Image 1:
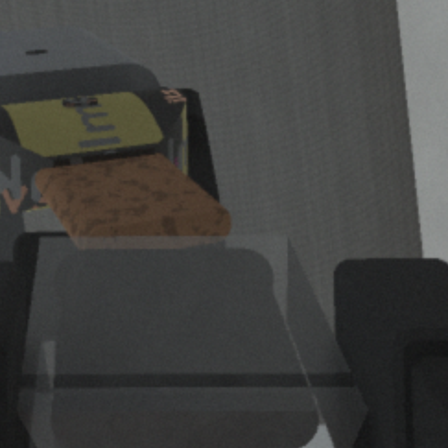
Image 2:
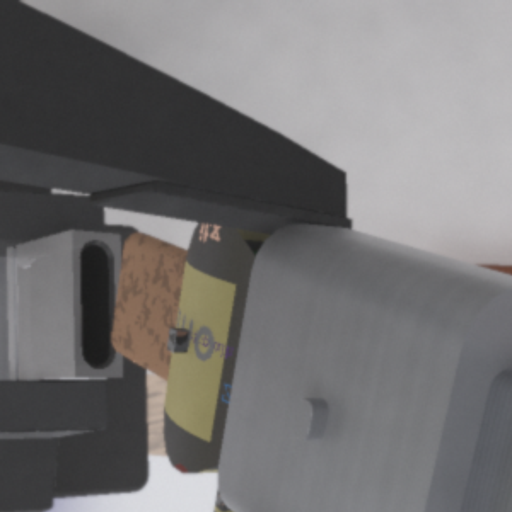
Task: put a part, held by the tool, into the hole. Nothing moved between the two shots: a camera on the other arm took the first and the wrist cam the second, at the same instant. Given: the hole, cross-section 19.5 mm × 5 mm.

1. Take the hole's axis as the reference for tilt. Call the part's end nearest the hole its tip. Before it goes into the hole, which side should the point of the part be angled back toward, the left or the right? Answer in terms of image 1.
It should be angled back toward the left.
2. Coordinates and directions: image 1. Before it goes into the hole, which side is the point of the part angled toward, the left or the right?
It's angled toward the right.
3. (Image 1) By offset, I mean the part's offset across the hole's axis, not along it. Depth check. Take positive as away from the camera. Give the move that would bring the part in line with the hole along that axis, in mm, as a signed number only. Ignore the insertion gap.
-3
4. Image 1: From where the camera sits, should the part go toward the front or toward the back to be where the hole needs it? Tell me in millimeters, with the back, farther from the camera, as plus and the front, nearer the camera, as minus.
-3 mm
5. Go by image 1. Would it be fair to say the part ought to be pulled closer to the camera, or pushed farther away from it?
pulled
